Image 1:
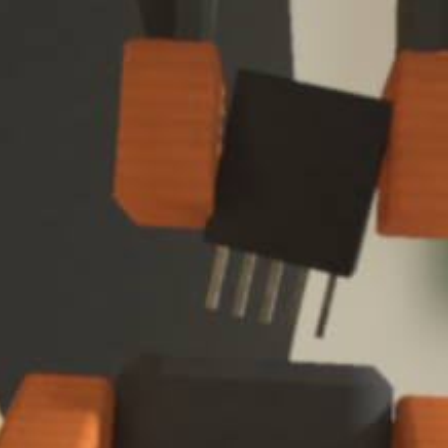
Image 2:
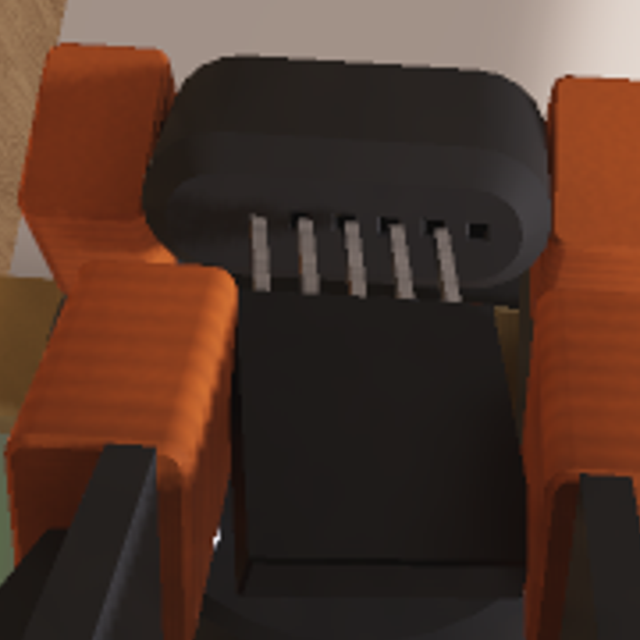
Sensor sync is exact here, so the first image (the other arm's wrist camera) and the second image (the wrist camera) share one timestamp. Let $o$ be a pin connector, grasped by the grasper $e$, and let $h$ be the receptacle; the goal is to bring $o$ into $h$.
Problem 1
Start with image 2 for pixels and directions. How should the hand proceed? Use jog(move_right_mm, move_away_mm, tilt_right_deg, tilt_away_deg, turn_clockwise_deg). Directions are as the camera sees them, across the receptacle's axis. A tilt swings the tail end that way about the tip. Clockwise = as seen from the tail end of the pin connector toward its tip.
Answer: jog(2.9, 2.5, -11, -16, -10)

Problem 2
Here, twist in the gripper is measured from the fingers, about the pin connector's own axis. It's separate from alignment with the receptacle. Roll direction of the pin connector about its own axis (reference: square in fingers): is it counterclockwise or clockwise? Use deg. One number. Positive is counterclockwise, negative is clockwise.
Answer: -12
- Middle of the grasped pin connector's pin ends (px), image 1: (264, 322)
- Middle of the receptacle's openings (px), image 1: (284, 361)
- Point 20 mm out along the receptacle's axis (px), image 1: (293, 196)
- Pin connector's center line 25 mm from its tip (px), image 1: (310, 119)
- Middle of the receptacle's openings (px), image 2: (388, 226)
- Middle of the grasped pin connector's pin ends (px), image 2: (349, 227)
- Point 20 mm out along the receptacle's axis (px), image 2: (371, 386)
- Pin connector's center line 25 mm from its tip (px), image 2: (384, 525)
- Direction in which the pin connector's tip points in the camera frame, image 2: [-0.12, -0.70, 0.70]
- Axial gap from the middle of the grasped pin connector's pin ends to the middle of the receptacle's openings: 4.7 mm
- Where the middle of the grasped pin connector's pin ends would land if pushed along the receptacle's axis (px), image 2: (354, 194)
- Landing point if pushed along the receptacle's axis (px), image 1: (262, 360)

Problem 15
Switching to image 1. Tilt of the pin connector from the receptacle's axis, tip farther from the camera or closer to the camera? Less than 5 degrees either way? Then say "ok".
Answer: Farther

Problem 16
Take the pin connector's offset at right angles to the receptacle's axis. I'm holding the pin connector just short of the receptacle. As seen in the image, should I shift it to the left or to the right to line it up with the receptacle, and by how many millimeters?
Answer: To the right, 2.7 mm
